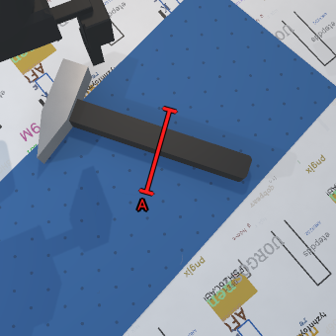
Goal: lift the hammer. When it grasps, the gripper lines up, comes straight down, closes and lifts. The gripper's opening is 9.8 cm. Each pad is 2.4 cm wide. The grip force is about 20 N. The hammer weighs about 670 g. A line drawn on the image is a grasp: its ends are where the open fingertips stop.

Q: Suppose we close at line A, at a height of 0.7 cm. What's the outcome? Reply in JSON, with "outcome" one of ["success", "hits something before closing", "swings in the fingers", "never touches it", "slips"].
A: {"outcome": "swings in the fingers"}
